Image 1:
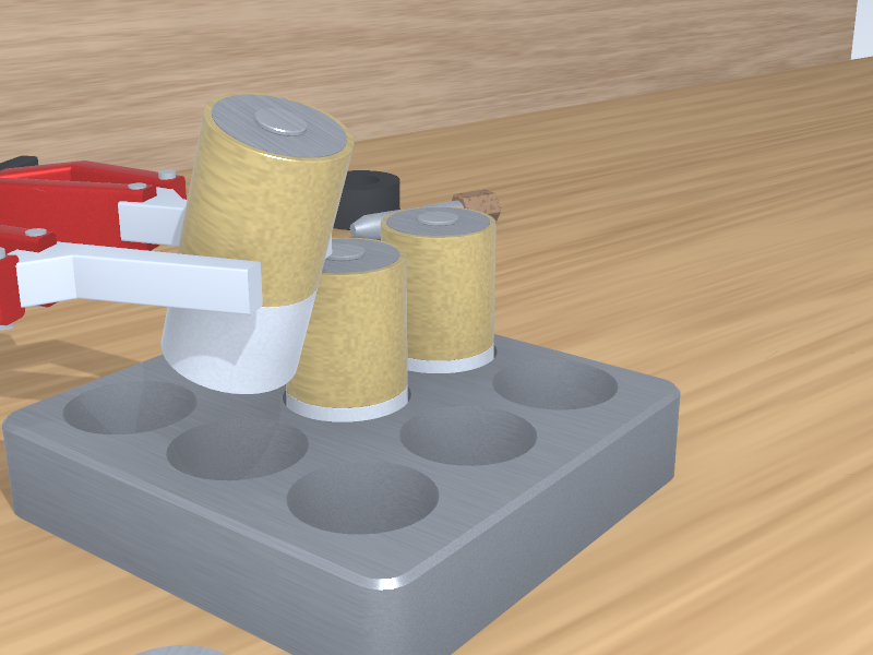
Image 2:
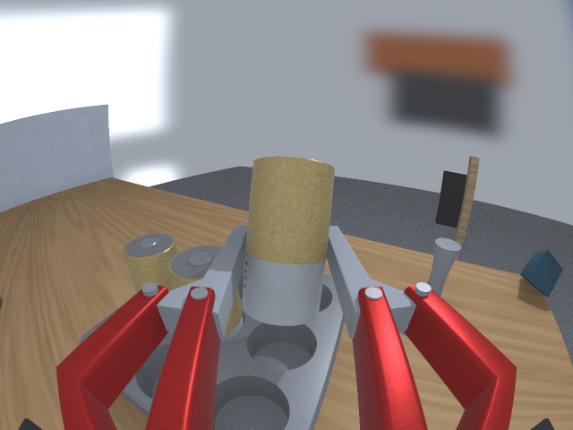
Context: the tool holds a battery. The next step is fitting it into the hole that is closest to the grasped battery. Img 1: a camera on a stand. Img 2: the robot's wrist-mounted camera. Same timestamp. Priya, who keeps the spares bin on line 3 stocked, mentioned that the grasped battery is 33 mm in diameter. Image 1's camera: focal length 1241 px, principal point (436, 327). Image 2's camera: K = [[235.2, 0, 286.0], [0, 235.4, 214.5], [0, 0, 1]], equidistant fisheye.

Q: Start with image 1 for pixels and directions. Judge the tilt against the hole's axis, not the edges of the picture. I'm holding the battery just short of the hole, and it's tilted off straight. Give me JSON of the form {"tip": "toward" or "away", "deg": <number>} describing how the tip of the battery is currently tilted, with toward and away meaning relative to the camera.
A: {"tip": "away", "deg": 13}

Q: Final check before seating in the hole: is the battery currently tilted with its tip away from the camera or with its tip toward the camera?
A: It is tilted with its tip 13° away from the camera.

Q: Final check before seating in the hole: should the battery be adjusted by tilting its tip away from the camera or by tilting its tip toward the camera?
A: It should be adjusted by tilting its tip 13° toward the camera.

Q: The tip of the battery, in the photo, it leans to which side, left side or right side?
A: left
